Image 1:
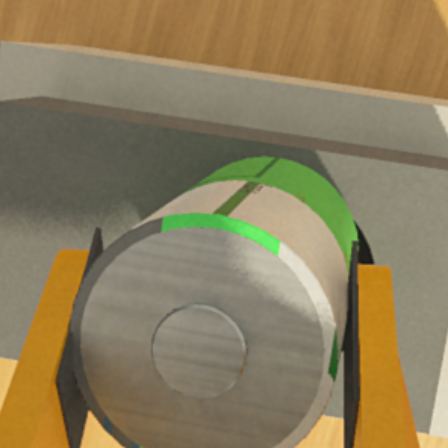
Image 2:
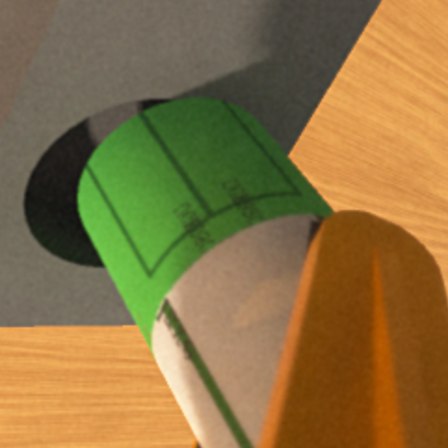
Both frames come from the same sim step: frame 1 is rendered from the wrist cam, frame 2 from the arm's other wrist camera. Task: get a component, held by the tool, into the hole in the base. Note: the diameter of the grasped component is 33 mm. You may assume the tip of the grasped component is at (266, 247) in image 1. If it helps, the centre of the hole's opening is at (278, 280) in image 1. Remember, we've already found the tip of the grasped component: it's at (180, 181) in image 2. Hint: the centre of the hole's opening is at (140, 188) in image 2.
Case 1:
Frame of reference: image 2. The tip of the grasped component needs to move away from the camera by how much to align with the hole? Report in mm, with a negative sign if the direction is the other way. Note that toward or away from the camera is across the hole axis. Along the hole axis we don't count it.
-2.2

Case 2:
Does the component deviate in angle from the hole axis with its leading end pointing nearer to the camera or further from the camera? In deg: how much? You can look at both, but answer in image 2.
further, 2°
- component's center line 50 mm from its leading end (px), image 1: (216, 324)
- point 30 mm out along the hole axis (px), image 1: (263, 323)
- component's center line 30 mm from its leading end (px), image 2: (259, 296)
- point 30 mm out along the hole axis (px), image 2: (215, 313)
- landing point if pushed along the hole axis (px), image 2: (179, 178)
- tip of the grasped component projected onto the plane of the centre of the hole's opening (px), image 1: (266, 247)

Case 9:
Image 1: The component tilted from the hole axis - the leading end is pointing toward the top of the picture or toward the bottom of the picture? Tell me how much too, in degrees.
up, 1°

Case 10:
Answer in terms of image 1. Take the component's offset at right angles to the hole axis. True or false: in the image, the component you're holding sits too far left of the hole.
True

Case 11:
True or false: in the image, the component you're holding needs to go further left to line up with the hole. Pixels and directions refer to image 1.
False
